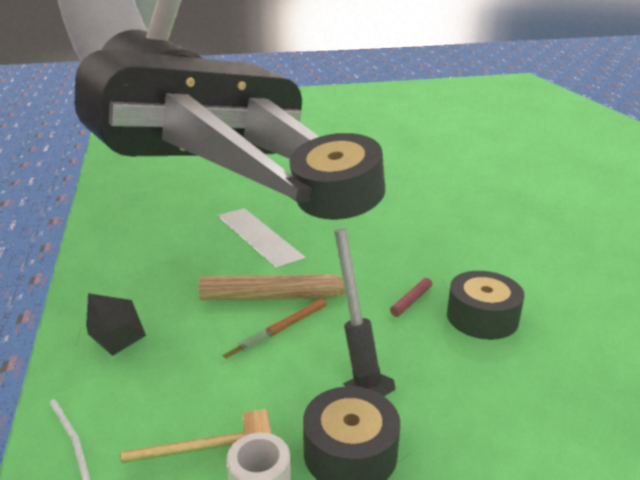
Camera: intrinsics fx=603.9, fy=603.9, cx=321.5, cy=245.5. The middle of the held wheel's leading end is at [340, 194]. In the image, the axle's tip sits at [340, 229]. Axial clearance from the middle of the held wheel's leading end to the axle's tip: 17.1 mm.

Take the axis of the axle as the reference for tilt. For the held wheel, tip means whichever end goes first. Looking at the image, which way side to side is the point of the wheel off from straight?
Left

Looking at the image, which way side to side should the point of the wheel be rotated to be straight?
Right

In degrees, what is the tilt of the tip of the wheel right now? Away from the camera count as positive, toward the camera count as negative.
+24°

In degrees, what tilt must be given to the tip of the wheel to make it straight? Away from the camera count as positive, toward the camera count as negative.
-24°

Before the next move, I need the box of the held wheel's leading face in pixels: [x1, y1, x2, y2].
[296, 170, 385, 220]

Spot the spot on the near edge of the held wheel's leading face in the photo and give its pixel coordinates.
[344, 220]

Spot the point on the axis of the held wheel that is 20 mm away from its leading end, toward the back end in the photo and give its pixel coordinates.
[335, 157]

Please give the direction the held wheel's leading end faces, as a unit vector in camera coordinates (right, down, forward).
[0.13, 0.78, 0.62]

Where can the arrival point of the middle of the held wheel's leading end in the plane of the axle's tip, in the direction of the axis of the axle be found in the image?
[346, 228]

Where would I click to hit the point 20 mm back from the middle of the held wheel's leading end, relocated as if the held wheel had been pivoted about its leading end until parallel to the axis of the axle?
[333, 152]
